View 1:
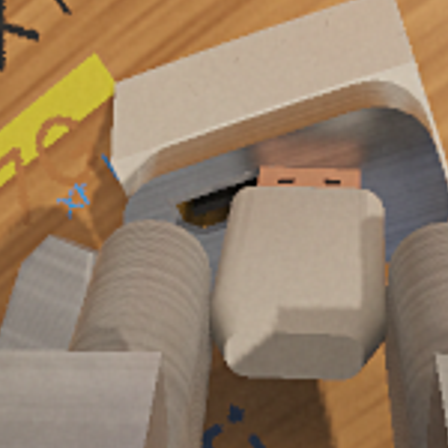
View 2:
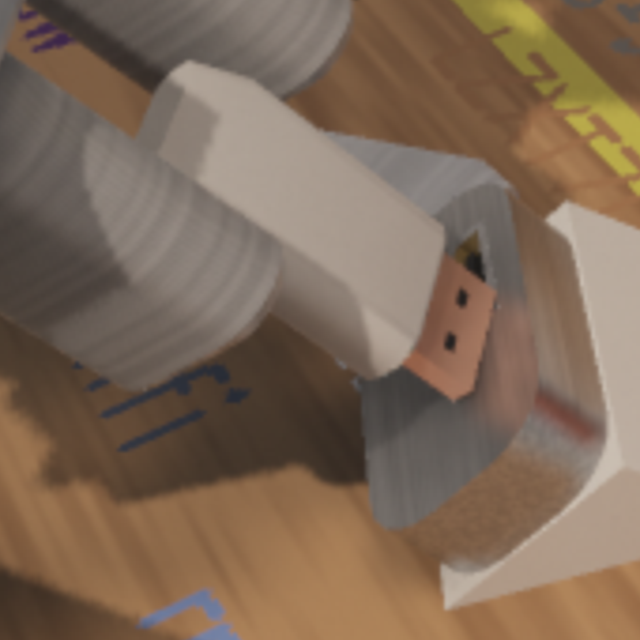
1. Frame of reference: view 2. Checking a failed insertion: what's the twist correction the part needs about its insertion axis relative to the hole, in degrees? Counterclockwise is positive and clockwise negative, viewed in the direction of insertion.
20°
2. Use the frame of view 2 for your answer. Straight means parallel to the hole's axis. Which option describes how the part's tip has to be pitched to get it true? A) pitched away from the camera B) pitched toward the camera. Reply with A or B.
A
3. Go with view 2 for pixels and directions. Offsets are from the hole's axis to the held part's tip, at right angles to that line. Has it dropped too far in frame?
Yes
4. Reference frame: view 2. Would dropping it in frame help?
No
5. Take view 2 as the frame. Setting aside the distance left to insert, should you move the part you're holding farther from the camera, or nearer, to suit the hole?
Farther
